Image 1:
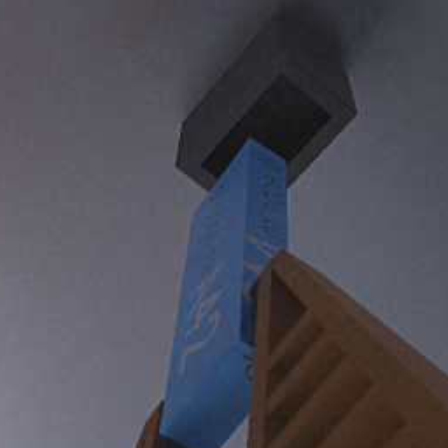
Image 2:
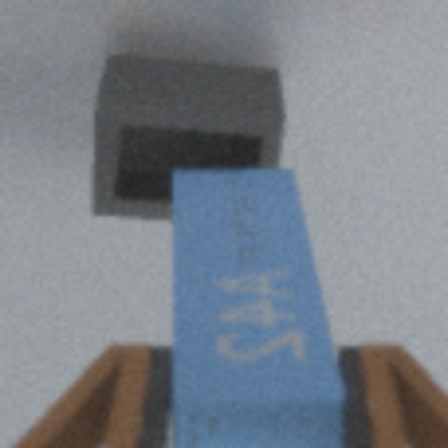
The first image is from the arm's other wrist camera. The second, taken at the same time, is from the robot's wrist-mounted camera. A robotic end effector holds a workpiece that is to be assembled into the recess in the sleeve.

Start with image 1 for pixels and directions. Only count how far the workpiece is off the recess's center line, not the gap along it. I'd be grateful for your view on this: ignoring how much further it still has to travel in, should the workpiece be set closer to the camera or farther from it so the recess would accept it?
closer

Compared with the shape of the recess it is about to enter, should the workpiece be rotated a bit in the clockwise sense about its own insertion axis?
Yes

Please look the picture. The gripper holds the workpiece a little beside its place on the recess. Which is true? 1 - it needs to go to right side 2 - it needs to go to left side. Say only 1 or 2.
1

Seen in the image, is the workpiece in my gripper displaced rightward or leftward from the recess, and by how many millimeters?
Leftward, 4.3 mm
